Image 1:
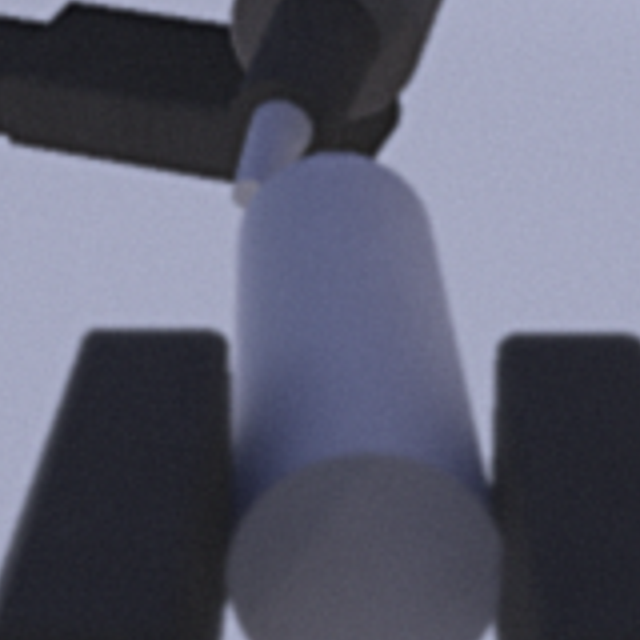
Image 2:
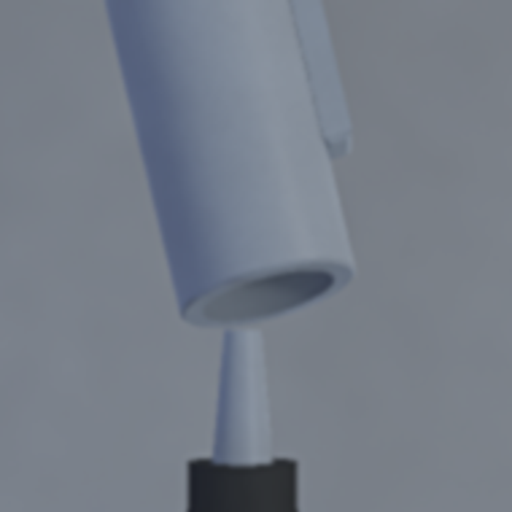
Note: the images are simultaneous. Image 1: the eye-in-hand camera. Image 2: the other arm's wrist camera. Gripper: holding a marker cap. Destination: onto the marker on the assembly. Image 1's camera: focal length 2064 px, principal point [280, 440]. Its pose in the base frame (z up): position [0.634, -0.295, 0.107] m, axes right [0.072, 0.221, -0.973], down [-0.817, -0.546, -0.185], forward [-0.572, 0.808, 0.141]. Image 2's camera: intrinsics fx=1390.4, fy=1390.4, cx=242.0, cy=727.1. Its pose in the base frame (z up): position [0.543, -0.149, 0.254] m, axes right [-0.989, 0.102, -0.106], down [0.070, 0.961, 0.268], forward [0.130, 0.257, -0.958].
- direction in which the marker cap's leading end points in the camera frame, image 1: [-0.01, -0.43, 0.90]
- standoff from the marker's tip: 2.7 mm

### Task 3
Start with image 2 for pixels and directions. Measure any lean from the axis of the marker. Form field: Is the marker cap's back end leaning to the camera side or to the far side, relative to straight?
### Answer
The back end leans 14.9° to the far side.

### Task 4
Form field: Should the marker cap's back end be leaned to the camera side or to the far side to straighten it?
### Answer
The back end should be leaned 14.9° to the camera side.
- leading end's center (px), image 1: [335, 246]
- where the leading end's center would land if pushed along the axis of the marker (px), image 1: [342, 228]
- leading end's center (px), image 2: [268, 296]
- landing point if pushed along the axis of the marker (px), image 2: [268, 329]
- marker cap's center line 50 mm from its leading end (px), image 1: [363, 550]
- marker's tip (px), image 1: [250, 196]
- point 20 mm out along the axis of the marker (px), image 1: [182, 344]

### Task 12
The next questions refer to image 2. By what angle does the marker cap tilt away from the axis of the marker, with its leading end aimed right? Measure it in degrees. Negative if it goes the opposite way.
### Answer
13.8

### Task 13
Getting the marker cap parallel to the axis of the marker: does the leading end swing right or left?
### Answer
left
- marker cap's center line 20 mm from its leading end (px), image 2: [213, 70]
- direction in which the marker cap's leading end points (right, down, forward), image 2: [0.24, 0.97, 0.02]
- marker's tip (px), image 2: [242, 329]

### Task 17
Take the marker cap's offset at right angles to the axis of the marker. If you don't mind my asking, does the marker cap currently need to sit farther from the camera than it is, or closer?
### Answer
closer

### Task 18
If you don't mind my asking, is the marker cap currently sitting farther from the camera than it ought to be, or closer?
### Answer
farther
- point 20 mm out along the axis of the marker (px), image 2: [242, 62]
